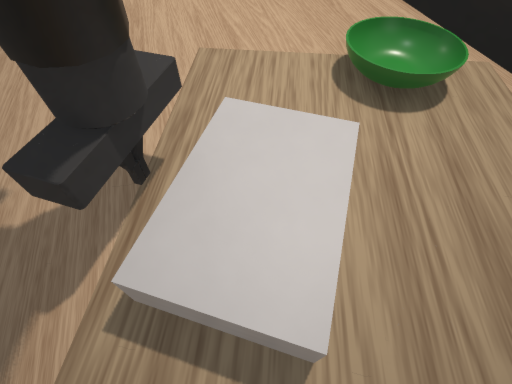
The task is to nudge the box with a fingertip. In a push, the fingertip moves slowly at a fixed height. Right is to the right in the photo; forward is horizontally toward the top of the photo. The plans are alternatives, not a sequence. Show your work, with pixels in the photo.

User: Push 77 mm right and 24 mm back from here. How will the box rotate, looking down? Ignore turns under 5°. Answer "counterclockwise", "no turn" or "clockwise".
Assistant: Center of mass: [260, 201]
Path: [142, 177] to [218, 197]
Looking along the push, its line passes 1 mm right of the center of mass.
That leaves almost no lever to turn it.
Answer: no turn

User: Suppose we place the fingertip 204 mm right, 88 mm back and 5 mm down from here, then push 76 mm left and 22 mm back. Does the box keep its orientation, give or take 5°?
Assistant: Center of mass: [260, 201]
Path: [370, 266] to [277, 293]
Looking along the push, its line passes 76 mm left of the center of mass.
Pushing on the left turns it clockwise.
Answer: No.

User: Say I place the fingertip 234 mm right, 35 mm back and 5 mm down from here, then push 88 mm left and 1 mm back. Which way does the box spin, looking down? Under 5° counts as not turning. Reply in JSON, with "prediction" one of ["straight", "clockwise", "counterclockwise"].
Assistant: Center of mass: [260, 201]
Path: [389, 210] to [294, 211]
Looking along the push, its line passes 2 mm left of the center of mass.
That leaves almost no lever to turn it.
Answer: {"prediction": "straight"}

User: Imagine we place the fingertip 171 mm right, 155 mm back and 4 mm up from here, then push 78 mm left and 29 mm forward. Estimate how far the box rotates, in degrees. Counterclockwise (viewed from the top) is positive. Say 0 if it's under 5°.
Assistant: Center of mass: [260, 201]
Path: [348, 361] to [229, 313]
Looking along the push, its line passes 94 mm left of the center of mass.
Pushing on the left turns it clockwise.
Answer: -24

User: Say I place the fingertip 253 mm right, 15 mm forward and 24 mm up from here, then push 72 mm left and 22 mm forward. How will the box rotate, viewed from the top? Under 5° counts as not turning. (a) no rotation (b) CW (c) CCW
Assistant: Center of mass: [260, 201]
Path: [406, 149] to [327, 133]
Looking along the push, its line passes 88 mm right of the center of mass.
Pushing on the right turns it counterclockwise.
Answer: c

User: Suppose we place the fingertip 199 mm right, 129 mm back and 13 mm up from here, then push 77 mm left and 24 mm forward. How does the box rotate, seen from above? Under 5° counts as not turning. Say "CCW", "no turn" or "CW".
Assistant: Center of mass: [260, 201]
Path: [386, 313] to [270, 278]
Looking along the push, its line passes 65 mm left of the center of mass.
Pushing on the left turns it clockwise.
Answer: CW
